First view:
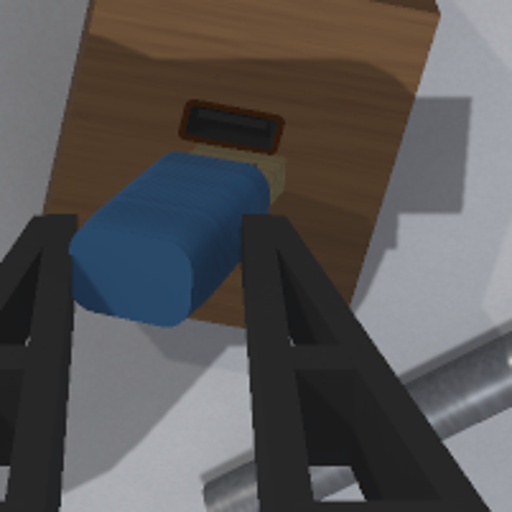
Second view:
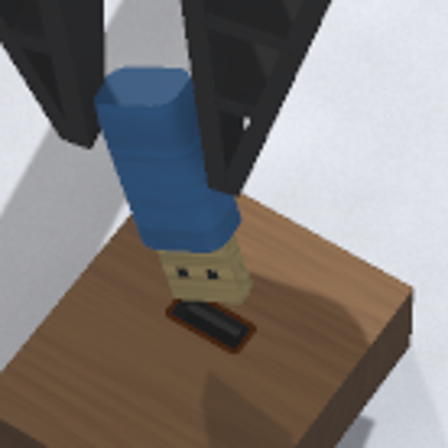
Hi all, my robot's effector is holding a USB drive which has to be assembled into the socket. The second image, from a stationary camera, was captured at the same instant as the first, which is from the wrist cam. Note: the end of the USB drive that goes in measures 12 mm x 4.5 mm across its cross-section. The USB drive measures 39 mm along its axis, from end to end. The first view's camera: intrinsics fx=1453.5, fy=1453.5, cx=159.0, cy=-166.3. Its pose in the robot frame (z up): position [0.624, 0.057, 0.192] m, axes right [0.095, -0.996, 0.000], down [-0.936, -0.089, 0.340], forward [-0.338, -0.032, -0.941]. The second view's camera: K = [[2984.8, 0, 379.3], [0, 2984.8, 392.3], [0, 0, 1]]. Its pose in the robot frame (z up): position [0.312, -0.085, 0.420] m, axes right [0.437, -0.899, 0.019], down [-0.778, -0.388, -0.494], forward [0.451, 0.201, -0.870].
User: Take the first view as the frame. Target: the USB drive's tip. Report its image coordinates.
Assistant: [241, 166]
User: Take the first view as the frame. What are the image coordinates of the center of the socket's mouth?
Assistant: [231, 127]
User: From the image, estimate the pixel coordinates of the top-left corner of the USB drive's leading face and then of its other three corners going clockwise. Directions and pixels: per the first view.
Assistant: [199, 142], [286, 157], [284, 190], [197, 175]
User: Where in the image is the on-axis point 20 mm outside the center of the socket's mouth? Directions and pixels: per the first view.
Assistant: [238, 212]
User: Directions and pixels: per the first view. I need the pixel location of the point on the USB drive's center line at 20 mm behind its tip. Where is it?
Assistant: [190, 216]
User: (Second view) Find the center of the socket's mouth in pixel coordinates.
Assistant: [210, 321]
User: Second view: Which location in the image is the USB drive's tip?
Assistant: [213, 293]
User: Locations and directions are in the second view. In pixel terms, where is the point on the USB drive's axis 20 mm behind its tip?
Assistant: [177, 190]
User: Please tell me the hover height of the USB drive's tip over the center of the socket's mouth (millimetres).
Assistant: 9
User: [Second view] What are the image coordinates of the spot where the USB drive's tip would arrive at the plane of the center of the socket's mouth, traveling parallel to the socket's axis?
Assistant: [215, 324]
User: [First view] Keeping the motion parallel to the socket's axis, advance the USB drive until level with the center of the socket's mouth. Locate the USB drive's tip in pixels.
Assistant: [238, 129]
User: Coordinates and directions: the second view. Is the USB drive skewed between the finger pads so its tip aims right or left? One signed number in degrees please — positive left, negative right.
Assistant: -21
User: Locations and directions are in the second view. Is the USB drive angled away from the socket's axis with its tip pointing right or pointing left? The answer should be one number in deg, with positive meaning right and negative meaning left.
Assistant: 13
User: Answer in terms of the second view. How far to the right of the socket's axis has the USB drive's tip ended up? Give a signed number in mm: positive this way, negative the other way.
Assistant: 1
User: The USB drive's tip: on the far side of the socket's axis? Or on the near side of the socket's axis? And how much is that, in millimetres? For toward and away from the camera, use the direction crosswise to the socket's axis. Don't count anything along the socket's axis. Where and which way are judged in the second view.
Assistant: 1 mm to the near side
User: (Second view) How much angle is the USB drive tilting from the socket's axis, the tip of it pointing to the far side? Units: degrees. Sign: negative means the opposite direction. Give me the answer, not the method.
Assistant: -22
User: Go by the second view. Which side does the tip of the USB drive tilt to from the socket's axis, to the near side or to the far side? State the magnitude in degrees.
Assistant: 22° to the near side
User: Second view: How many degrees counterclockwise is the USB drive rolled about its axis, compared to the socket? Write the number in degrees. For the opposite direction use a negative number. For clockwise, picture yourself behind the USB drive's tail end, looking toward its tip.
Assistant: 12
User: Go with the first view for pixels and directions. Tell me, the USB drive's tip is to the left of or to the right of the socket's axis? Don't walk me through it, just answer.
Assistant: right
